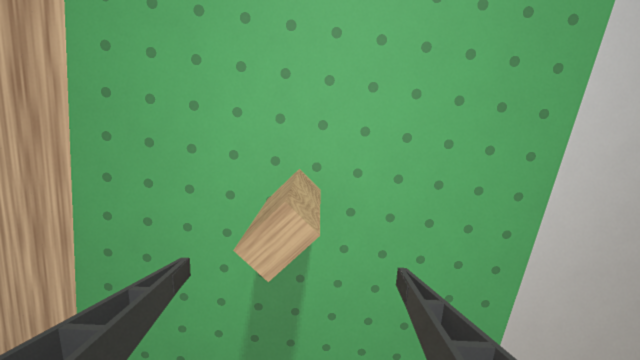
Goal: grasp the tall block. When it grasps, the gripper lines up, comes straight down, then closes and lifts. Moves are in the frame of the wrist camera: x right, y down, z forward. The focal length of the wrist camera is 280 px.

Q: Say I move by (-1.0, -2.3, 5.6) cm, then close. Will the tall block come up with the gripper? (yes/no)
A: yes

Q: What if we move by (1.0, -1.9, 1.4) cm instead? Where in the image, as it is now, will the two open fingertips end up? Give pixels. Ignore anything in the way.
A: (220, 225) and (408, 234)

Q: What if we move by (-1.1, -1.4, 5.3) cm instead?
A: (209, 222) and (359, 229)

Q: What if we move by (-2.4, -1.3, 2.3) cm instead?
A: (166, 231) and (344, 240)

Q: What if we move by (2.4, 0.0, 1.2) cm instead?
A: (244, 260) and (434, 268)

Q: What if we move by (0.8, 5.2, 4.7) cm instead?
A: (234, 323) and (389, 330)

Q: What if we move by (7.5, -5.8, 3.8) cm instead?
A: (335, 156) and (497, 164)
